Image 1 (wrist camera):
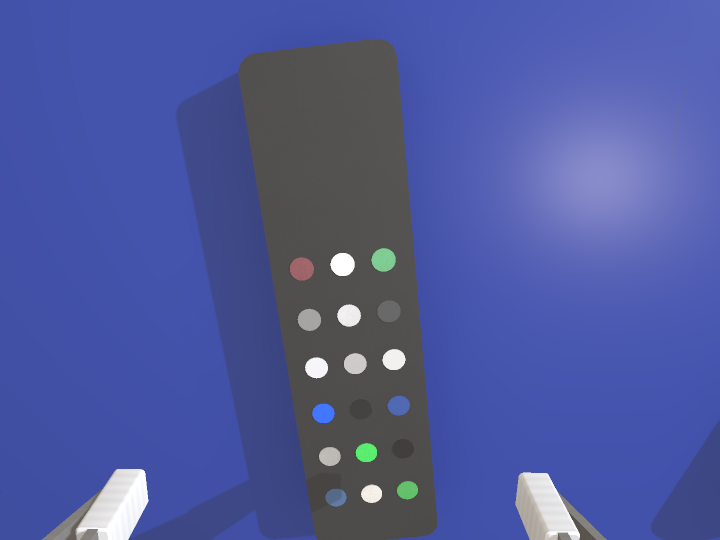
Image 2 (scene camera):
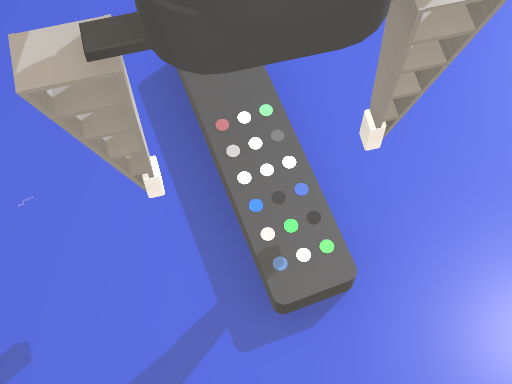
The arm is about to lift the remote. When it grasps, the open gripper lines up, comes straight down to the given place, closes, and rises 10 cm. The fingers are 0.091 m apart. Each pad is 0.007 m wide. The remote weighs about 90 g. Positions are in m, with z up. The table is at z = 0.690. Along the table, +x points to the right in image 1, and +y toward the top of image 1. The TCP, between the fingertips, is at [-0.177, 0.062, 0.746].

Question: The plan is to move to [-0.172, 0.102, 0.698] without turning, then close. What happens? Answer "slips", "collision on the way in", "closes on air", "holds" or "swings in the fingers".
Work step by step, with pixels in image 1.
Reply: Open fingertips: [207, 272] and [499, 276]
Their height above the table: 0.008 m
Way in: clear.
The fingers overlap it by 0.010 m from their tips.
Width at the pads: 0.042 m
Once gripped, the pads press on it about 5° from head-on.
Weight: about 90 g
Center of mass: [350, 317], 0.015 m horizontally from the middle of where it's gripped
The pads can hold that.
Answer: holds

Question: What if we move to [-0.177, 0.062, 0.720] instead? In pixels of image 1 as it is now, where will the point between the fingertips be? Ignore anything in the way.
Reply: [336, 428]
